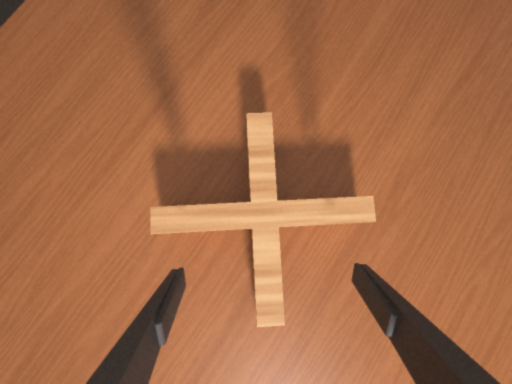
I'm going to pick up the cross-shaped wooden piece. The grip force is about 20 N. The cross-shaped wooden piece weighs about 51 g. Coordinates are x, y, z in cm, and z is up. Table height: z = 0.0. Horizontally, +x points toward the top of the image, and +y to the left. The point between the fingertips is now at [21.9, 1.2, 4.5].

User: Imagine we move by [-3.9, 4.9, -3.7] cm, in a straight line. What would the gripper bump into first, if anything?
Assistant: The cross-shaped wooden piece
